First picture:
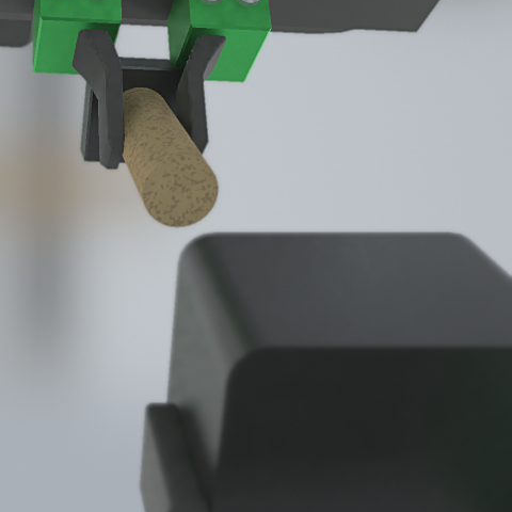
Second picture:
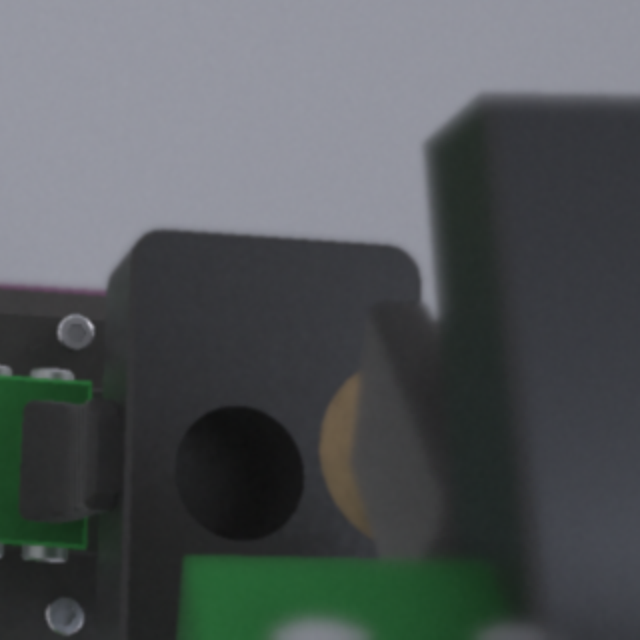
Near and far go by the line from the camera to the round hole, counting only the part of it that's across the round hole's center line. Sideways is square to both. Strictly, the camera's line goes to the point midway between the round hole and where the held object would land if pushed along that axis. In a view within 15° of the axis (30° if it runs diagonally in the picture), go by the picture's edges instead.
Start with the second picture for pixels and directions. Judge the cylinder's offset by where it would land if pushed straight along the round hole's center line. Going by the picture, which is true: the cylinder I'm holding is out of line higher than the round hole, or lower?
lower
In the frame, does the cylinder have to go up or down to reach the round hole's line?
It has to go up in the frame.
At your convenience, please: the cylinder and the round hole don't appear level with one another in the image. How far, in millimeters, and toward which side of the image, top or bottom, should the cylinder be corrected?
Toward the top, 1 mm
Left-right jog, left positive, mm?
1 mm
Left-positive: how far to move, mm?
1 mm
